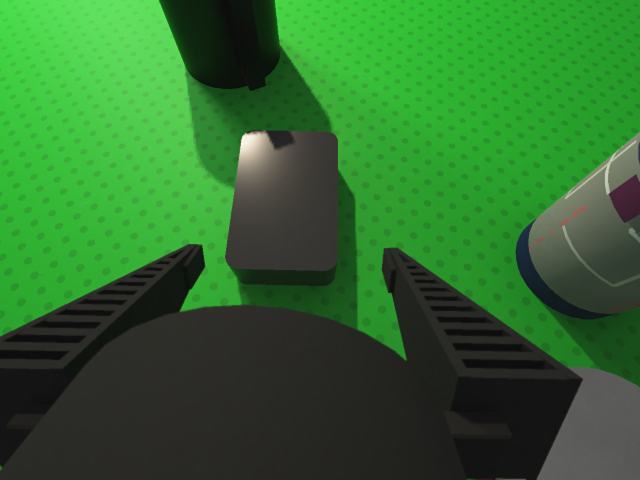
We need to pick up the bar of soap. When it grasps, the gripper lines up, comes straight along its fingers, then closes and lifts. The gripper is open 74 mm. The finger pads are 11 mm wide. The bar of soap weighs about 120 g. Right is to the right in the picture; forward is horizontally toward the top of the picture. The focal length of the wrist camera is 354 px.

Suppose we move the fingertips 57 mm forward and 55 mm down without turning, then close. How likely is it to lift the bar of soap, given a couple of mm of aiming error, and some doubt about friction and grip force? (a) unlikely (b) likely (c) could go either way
c

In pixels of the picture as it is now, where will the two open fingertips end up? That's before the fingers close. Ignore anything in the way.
(242, 202) and (360, 204)

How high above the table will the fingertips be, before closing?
12 mm

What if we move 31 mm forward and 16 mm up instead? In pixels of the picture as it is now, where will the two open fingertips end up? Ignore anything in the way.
(202, 169) and (383, 172)

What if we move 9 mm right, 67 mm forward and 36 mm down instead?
(253, 171) and (380, 174)

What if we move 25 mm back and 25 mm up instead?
(171, 300) and (400, 304)

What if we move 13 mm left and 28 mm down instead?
(193, 276) and (345, 279)

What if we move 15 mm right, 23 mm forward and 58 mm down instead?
(263, 255) and (388, 258)

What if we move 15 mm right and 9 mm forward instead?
(242, 236) and (416, 239)

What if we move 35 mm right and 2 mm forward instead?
(288, 250) and (466, 253)
